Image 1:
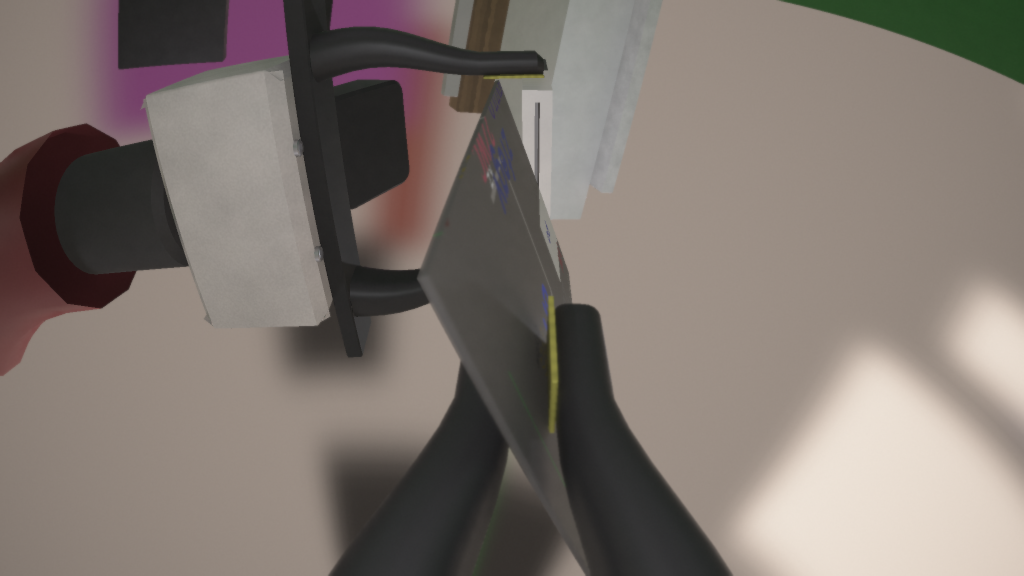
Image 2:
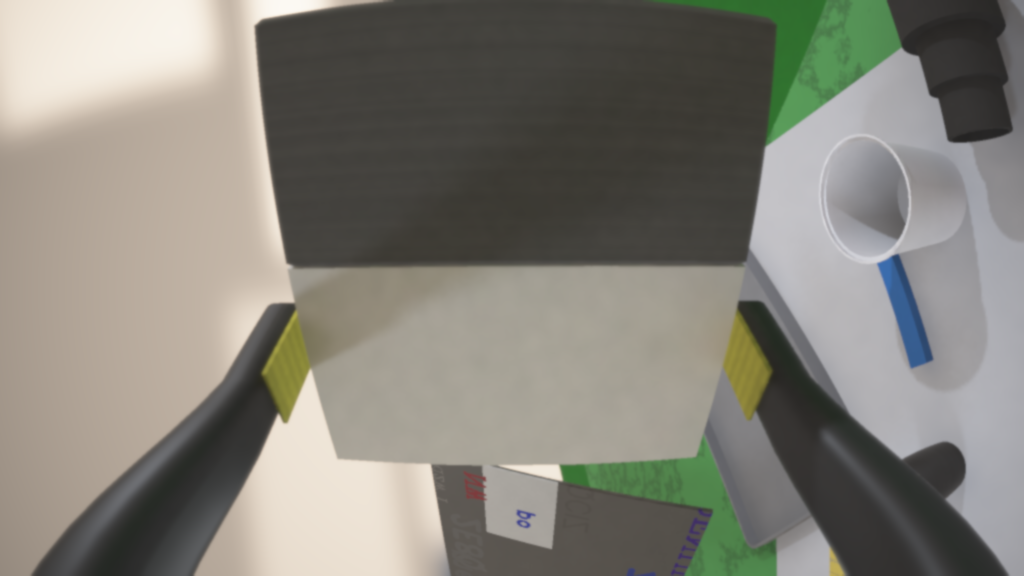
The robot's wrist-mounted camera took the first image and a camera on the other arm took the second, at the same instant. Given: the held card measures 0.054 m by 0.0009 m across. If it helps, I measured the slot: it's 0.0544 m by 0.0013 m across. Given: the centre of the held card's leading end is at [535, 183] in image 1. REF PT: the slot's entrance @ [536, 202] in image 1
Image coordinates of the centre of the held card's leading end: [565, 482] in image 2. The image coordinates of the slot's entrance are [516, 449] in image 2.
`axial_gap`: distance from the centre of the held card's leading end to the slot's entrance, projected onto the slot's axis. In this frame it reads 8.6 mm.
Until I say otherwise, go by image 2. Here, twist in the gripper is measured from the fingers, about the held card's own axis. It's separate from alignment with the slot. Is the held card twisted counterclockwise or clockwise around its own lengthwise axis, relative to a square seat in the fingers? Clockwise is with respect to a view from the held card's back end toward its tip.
counterclockwise

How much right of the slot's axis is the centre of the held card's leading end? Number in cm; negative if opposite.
+0.9

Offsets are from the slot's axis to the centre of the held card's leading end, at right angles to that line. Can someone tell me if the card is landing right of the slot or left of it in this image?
It's landing right of it.

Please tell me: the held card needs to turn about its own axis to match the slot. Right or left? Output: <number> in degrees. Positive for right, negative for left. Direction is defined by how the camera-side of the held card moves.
+19
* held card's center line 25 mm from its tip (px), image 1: [536, 227]
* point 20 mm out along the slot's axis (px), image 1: [537, 235]
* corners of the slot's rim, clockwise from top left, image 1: [534, 106], [539, 106], [537, 284], [533, 284]
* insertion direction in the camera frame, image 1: [0.04, -0.54, 0.84]
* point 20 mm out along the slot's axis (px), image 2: [516, 518]
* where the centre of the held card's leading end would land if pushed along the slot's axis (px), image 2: [569, 450]
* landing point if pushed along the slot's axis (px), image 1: [535, 171]
